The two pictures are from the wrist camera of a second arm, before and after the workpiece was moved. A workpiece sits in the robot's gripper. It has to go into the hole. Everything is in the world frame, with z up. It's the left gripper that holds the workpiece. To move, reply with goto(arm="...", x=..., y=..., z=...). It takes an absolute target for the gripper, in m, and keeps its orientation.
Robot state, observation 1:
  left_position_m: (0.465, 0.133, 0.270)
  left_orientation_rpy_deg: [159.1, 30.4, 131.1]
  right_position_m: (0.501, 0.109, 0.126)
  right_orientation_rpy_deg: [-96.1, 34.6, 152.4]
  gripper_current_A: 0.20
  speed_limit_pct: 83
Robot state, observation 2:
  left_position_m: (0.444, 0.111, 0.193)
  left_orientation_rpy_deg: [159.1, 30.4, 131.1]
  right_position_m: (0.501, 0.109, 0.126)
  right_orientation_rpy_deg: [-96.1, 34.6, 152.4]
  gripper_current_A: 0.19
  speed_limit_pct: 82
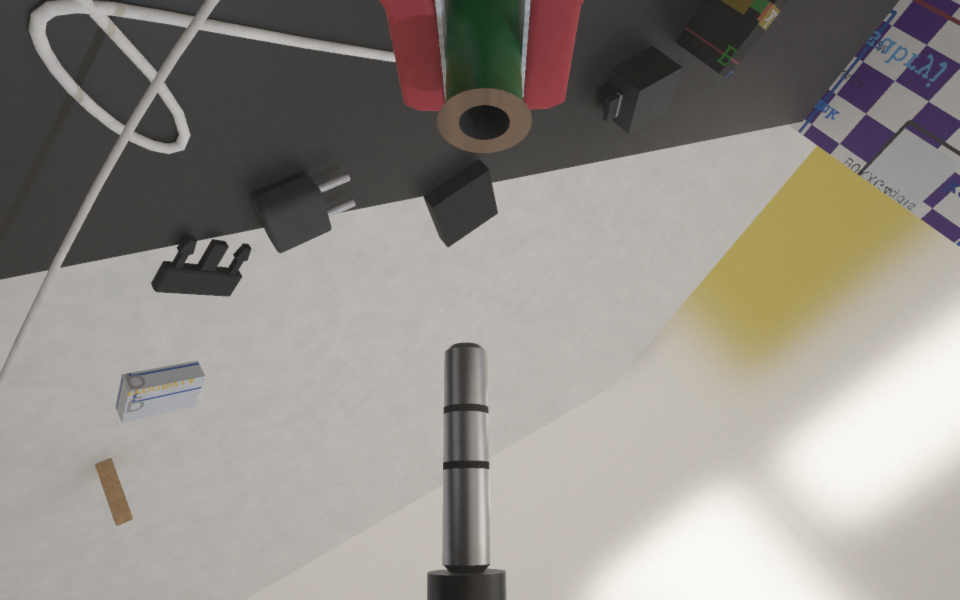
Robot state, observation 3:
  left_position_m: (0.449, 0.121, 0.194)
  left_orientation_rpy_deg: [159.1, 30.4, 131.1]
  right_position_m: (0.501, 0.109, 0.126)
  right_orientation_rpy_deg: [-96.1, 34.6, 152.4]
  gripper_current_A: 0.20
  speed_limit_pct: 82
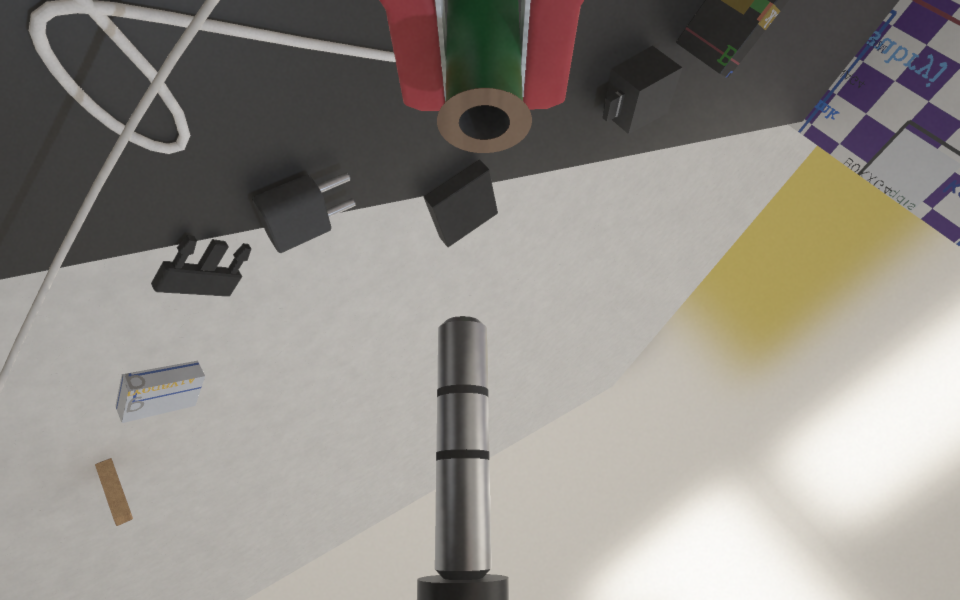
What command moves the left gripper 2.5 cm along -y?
goto(arm="left", x=0.449, y=0.096, z=0.194)
